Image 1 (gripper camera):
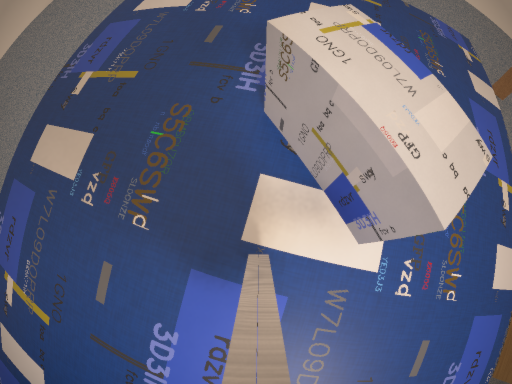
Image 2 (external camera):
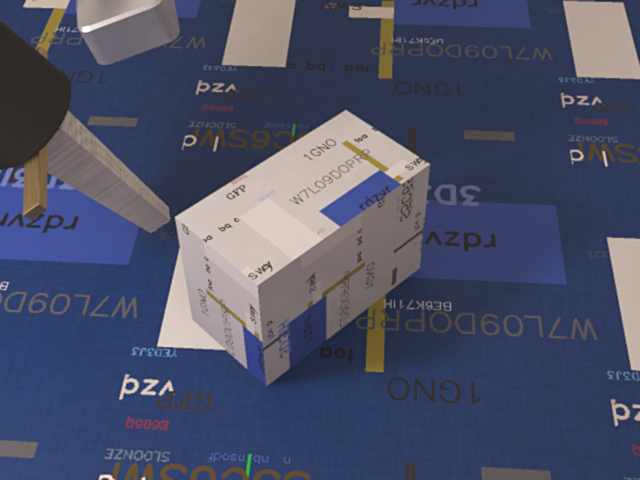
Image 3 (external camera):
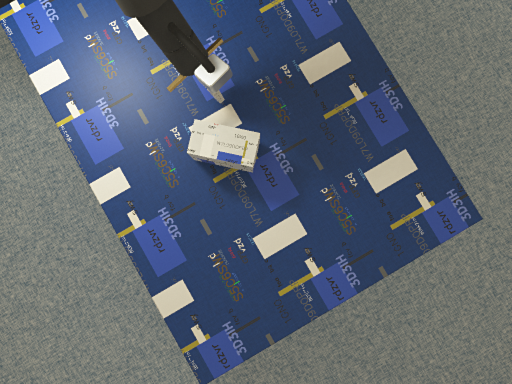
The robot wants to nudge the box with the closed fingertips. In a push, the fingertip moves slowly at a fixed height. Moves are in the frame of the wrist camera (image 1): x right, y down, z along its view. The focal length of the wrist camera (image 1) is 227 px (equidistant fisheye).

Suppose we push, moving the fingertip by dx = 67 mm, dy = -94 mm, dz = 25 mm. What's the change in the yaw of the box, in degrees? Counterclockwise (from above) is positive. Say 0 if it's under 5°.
-27

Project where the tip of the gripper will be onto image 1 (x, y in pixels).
(350, 117)

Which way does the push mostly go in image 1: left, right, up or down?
up

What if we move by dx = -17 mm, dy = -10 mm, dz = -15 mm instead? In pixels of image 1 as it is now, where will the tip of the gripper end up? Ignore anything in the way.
(224, 254)

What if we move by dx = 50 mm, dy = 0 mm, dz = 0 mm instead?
(342, 260)

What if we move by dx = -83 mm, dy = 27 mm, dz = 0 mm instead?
(131, 294)
